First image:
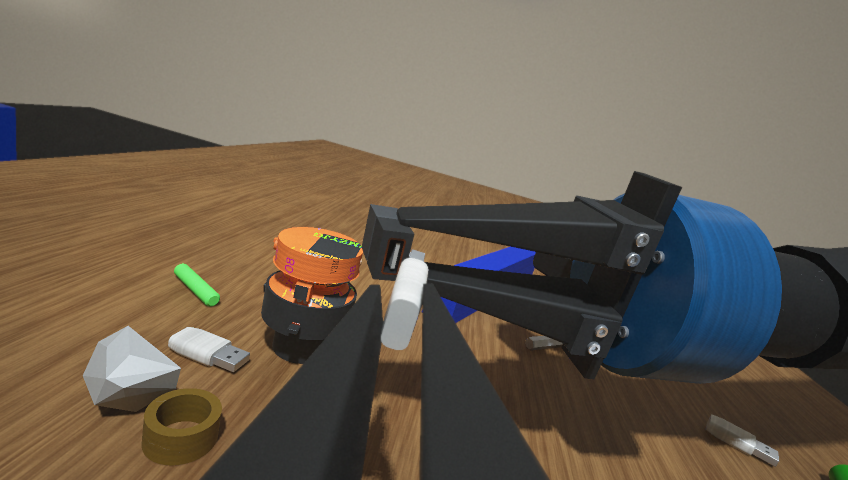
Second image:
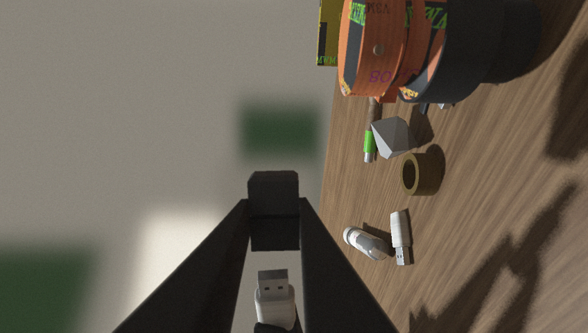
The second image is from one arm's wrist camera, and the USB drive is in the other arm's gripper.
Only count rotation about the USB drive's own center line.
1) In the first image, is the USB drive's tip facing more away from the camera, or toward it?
Away
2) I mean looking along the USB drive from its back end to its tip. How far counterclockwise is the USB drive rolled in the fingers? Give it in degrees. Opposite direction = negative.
-18.1
